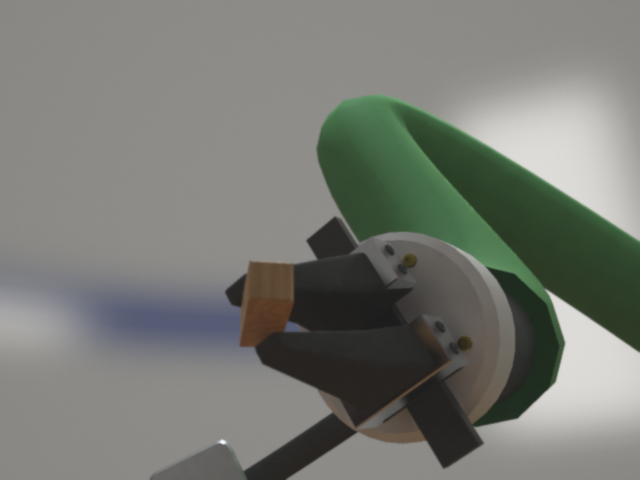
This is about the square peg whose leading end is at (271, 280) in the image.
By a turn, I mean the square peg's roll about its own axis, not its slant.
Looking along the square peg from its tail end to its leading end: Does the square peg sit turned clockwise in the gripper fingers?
no
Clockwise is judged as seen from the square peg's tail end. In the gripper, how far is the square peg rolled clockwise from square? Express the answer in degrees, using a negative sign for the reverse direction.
-27
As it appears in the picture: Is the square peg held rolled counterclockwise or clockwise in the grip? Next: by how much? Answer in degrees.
clockwise, 27°
